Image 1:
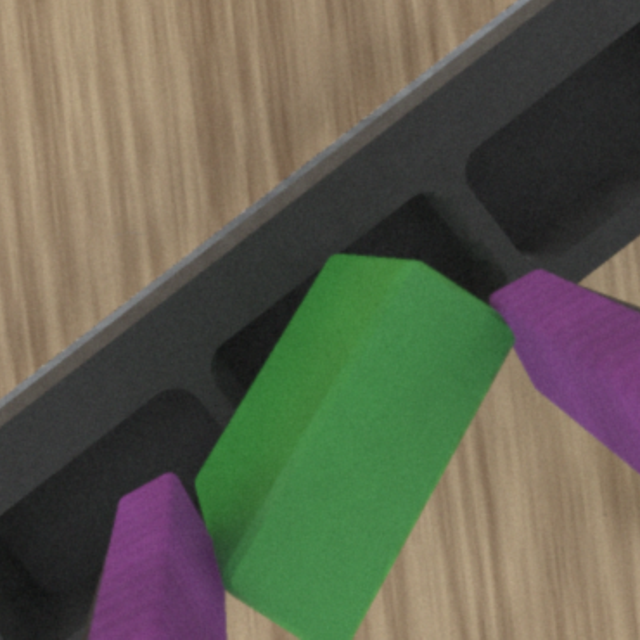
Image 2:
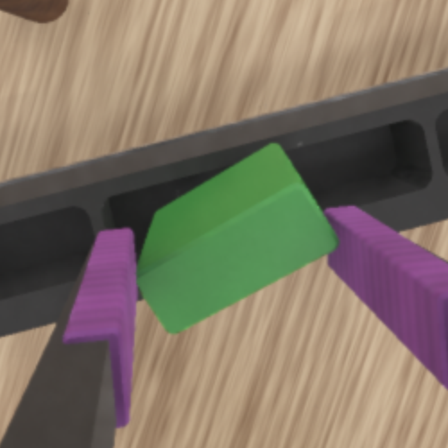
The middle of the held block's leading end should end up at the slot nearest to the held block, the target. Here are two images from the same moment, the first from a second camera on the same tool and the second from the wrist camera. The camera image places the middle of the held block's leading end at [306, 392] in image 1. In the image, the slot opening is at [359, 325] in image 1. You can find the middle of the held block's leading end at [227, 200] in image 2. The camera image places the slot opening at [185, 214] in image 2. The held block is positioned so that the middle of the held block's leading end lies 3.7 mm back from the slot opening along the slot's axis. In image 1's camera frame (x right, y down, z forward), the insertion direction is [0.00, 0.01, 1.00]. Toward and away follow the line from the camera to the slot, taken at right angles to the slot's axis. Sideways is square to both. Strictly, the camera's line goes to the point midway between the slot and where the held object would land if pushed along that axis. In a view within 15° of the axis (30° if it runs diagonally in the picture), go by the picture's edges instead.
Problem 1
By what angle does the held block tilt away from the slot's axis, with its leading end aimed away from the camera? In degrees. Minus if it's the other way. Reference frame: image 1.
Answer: 2

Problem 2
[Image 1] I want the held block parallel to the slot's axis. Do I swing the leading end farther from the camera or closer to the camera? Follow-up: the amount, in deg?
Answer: 2 deg closer

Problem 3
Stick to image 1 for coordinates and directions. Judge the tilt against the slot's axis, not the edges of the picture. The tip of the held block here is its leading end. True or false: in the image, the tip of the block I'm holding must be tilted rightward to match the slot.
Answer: True

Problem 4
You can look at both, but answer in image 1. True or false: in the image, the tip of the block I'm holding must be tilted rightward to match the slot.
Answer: True

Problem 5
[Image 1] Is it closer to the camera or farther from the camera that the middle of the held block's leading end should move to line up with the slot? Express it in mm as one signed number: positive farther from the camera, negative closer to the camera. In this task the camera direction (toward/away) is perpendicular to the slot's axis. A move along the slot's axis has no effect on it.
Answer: -4.7

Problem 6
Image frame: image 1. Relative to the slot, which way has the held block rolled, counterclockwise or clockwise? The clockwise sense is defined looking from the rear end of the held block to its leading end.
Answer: counterclockwise

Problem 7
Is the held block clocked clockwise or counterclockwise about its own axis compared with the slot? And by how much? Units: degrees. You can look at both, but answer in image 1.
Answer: 19 deg counterclockwise

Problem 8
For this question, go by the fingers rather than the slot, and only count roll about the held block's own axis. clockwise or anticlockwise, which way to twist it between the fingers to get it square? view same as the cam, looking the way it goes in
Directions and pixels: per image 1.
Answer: clockwise

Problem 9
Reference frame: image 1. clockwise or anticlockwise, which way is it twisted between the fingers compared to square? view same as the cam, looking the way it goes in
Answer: anticlockwise
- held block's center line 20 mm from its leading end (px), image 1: [340, 421]
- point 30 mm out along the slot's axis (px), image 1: [398, 379]
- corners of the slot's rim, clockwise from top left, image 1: [198, 362], [435, 179], [519, 288], [282, 472]
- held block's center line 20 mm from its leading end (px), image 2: [230, 230]
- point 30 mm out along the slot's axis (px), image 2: [197, 261]
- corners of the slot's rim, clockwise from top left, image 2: [97, 199], [254, 158], [271, 229], [116, 269]
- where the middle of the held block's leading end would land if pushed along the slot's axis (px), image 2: [225, 196]
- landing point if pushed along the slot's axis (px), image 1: [304, 385]
